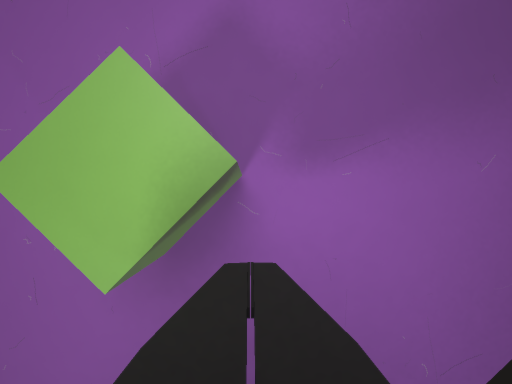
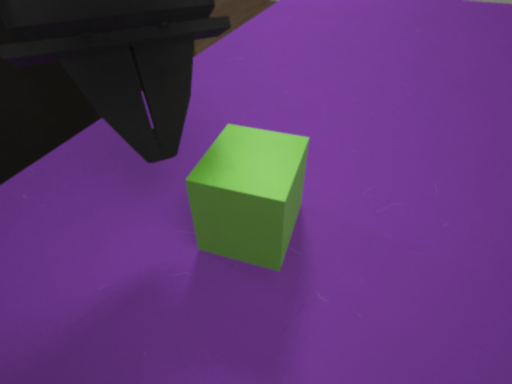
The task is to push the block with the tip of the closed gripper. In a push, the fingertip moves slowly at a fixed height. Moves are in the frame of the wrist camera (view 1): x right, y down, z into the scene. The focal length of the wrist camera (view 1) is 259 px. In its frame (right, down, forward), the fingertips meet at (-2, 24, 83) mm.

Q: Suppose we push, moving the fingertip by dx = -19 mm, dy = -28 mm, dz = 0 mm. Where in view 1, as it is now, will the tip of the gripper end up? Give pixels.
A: (191, 178)

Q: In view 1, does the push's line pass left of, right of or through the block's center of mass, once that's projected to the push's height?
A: Right of it

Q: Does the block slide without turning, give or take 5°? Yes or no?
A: No
